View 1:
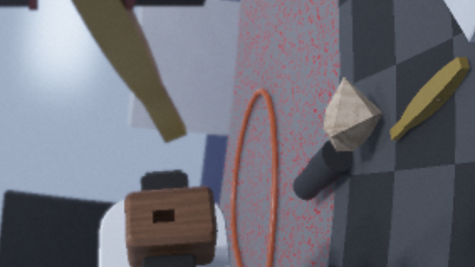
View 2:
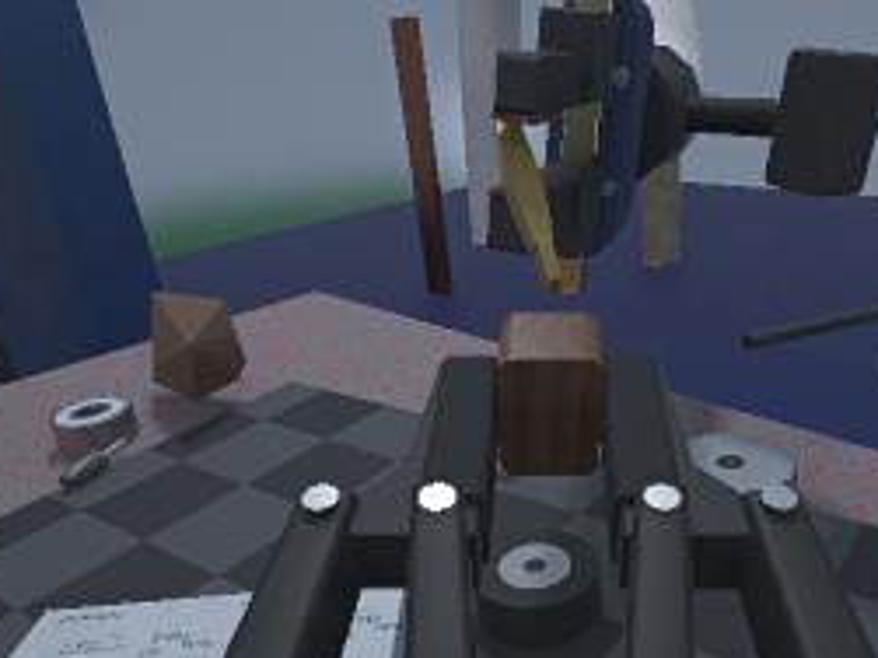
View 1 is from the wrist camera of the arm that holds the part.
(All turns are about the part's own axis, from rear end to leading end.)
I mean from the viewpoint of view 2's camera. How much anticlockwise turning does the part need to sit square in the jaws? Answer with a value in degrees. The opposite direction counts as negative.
-8.6

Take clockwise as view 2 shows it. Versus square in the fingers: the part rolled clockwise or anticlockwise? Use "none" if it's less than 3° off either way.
anticlockwise

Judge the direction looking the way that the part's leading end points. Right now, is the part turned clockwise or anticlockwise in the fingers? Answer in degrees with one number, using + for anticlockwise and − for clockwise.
-8.6
